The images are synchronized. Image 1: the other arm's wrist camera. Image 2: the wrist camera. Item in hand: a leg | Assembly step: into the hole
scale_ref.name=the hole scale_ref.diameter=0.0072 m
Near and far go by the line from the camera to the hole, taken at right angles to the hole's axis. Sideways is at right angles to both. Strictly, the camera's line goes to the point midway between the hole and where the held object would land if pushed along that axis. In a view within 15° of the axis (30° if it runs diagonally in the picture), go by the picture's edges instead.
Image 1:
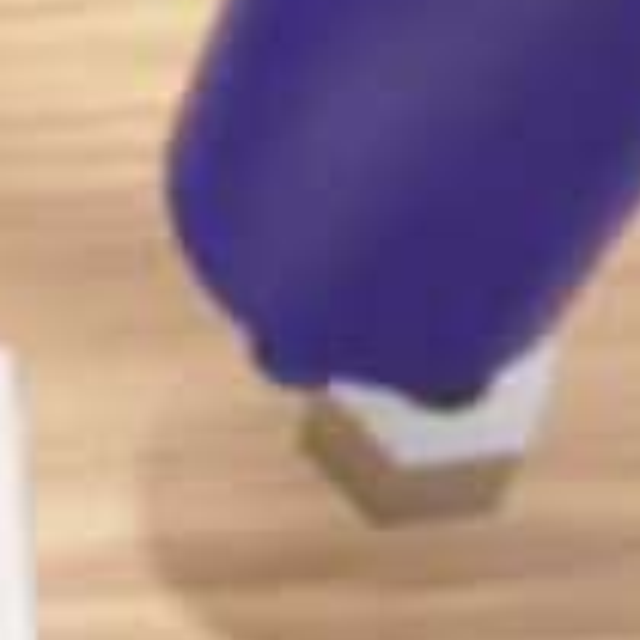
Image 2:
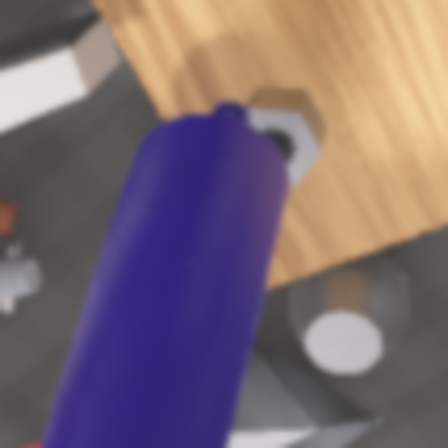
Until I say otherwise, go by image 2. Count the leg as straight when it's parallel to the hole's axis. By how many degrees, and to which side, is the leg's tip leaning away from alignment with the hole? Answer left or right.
2.5 degrees, left

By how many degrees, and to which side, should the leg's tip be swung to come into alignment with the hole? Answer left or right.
2.5 degrees, right

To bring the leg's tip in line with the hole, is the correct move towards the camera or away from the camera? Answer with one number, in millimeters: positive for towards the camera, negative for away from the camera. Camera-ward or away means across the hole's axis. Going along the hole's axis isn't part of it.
-5.9

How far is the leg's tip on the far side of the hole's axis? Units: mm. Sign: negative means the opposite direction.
-5.9

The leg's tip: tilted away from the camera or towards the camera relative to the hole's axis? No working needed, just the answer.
towards
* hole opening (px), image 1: [438, 359]
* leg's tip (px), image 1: [295, 347]
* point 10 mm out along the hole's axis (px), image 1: [473, 271]
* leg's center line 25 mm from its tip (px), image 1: [431, 95]
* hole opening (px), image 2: [273, 148]
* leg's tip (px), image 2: [230, 115]
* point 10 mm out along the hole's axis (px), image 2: [263, 178]
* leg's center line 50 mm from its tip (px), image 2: [160, 351]
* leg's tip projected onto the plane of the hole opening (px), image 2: [237, 99]
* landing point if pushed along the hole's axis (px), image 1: [282, 395]
